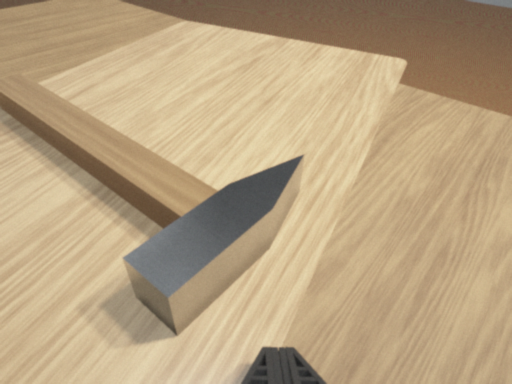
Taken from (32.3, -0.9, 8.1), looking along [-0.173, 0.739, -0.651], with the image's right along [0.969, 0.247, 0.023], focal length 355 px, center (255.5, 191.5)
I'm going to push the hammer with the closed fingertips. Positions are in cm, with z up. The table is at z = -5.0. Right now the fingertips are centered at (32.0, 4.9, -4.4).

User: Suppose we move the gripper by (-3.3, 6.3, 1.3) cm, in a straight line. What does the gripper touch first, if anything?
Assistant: The hammer

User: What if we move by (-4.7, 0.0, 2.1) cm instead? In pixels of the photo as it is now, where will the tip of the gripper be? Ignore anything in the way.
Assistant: (146, 294)
